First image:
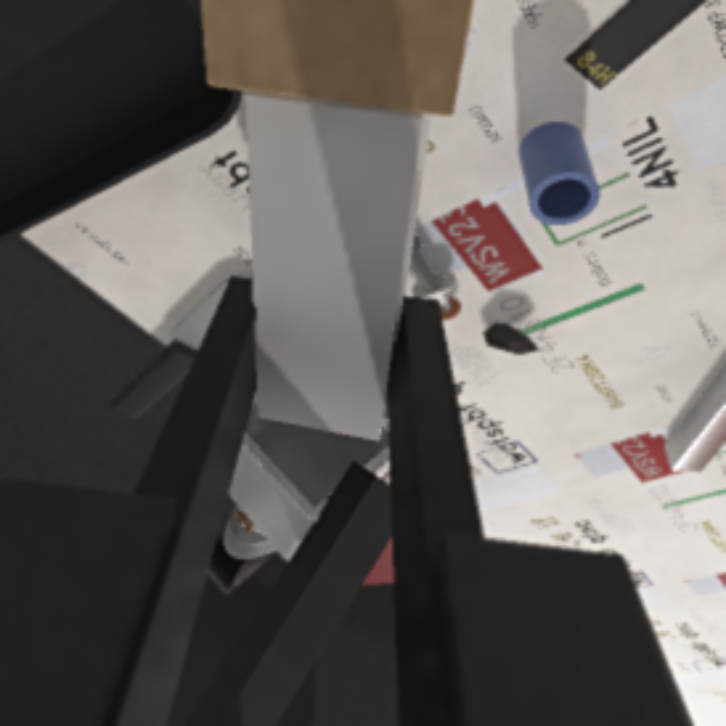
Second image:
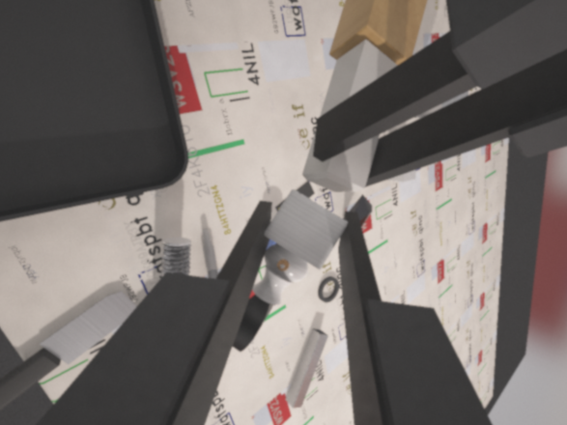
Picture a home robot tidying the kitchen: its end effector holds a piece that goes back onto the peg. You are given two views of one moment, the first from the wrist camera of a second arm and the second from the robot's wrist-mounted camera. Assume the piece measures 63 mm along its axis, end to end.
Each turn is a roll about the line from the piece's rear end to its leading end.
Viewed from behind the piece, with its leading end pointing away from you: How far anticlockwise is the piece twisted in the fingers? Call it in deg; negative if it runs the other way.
1

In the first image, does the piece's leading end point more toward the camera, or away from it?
toward
